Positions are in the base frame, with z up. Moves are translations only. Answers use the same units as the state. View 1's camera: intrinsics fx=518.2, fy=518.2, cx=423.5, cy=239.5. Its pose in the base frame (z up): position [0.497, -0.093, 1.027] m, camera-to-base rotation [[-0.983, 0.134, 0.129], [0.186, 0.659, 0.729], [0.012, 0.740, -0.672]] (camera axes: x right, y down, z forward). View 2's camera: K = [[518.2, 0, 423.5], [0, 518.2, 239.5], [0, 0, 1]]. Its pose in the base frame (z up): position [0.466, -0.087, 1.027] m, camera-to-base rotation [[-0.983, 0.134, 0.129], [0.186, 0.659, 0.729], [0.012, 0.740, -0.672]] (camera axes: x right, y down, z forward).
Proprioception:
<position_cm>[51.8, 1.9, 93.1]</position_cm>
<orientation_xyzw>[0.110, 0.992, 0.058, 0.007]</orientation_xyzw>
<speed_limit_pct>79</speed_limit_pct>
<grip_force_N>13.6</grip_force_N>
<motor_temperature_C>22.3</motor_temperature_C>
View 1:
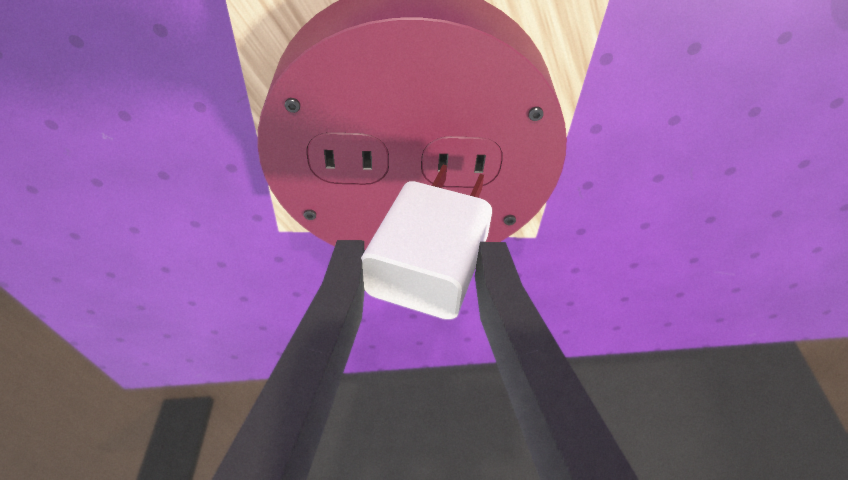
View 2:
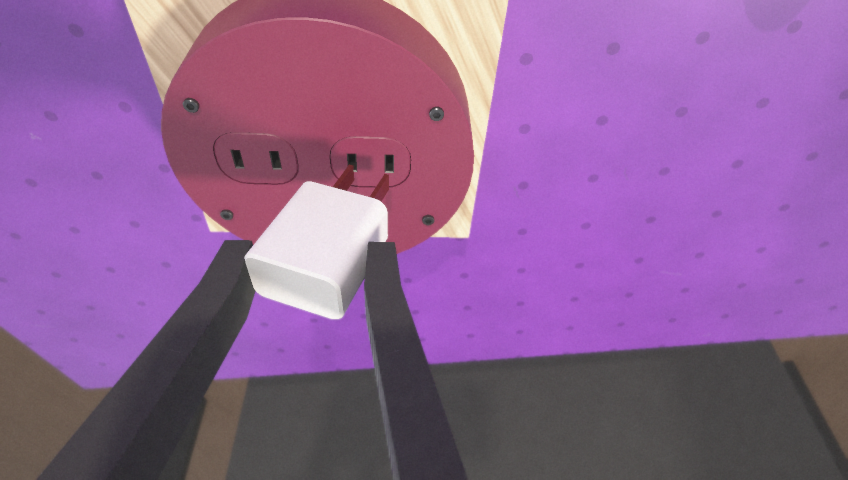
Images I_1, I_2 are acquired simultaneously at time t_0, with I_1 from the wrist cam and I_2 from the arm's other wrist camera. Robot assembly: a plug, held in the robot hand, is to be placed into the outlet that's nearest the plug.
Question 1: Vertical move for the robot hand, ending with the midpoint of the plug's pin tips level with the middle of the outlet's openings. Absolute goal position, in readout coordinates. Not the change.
[51.8, 1.9, 92.4]
